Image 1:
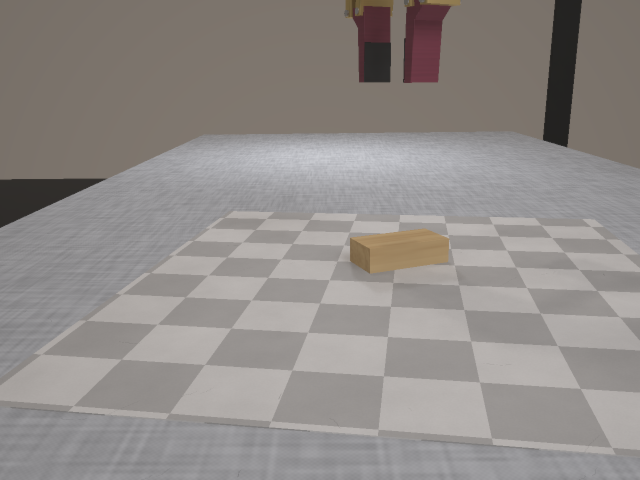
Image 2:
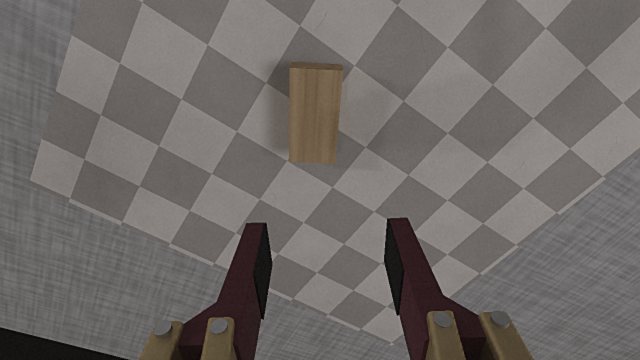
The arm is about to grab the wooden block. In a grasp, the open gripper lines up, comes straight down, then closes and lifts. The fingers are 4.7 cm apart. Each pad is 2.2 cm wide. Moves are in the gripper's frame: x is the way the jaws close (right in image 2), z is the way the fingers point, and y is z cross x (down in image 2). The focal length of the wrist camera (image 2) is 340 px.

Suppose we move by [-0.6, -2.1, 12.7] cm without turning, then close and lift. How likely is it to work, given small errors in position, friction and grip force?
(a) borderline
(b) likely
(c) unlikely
b
